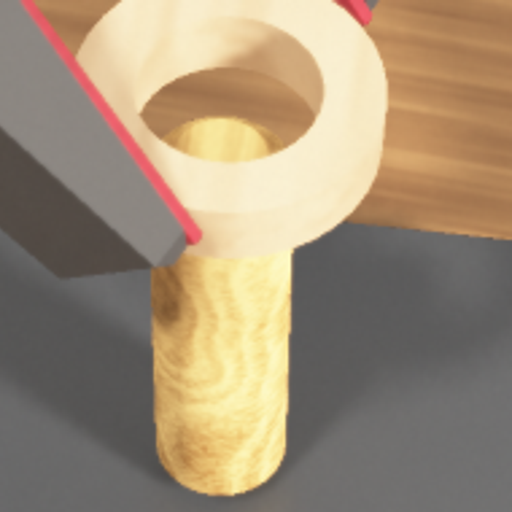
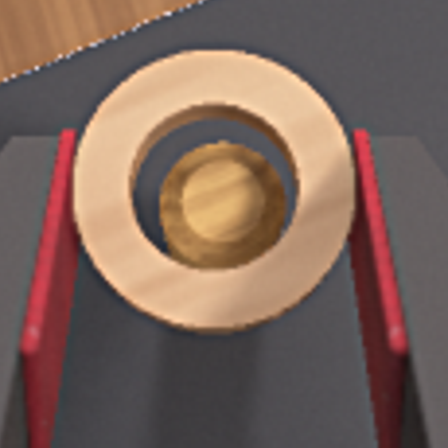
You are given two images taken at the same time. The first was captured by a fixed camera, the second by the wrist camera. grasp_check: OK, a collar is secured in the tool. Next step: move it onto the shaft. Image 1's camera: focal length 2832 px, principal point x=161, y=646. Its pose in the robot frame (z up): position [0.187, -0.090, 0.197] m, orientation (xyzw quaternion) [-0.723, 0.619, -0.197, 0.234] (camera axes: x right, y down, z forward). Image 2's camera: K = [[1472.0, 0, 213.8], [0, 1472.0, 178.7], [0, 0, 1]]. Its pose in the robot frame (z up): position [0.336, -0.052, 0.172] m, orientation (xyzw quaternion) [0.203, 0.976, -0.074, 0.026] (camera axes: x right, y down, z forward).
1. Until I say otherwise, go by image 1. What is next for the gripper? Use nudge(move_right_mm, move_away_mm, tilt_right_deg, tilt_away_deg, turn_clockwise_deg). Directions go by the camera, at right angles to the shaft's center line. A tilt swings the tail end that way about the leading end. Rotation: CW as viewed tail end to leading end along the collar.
nudge(-0.5, -0.6, -1, 0, 0)
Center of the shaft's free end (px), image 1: x=220, y=155
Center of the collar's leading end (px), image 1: x=227, y=138
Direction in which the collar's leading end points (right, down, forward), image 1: [0.00, 0.51, 0.86]
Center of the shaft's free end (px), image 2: x=223, y=201
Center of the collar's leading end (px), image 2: x=214, y=198
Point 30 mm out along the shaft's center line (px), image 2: x=225, y=131
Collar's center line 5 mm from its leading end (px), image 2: x=214, y=187
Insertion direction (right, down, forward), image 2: [0.00, 0.17, 0.99]
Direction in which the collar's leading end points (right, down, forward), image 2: [0.01, 0.19, 0.98]
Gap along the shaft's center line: 1 mm
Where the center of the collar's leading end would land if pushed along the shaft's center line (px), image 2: x=214, y=200
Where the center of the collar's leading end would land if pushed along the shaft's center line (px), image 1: x=227, y=149
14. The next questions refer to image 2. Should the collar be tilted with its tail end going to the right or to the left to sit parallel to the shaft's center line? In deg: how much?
0°
